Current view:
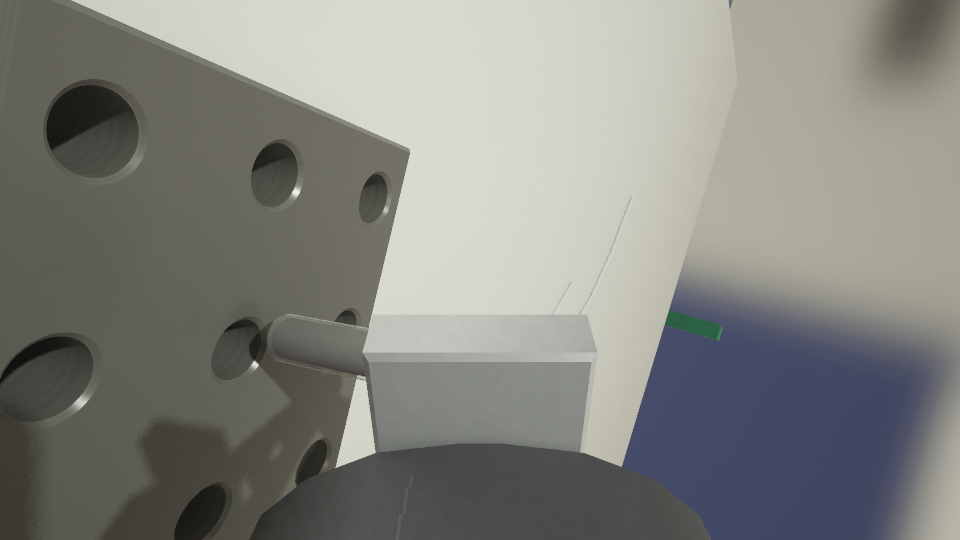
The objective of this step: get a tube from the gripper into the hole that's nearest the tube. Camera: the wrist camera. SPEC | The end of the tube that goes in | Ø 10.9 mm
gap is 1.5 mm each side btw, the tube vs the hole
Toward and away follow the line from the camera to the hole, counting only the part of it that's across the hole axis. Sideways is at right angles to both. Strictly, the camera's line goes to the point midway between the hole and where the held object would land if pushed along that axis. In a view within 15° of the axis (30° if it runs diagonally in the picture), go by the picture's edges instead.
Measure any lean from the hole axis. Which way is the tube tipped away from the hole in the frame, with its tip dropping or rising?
dropping

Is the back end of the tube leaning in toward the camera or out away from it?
toward

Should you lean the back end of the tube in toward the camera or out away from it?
away

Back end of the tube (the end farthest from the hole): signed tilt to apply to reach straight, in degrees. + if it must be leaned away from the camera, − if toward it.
3.8°

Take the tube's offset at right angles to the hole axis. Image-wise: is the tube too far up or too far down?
Too far up

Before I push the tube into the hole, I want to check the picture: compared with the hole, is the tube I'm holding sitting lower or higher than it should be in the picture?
higher

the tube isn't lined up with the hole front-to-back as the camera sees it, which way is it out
back, away from the camera
